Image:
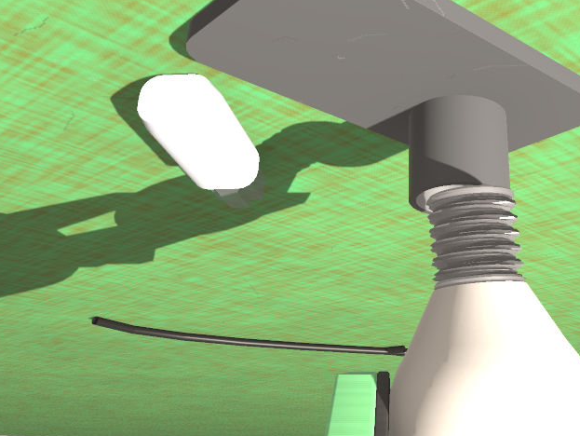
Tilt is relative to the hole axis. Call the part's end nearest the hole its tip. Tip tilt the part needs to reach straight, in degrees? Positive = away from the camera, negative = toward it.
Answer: +7°
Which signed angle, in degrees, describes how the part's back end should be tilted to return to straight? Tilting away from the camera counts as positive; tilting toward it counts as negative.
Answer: -7°
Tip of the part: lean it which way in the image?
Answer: Right
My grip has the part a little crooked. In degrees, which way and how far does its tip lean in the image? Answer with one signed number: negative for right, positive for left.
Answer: 4°
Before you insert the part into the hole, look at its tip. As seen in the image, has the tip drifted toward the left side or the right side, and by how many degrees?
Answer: The left side, 4 degrees
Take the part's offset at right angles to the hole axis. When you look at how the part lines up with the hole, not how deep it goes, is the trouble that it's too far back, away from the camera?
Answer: No
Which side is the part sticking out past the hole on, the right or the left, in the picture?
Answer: right
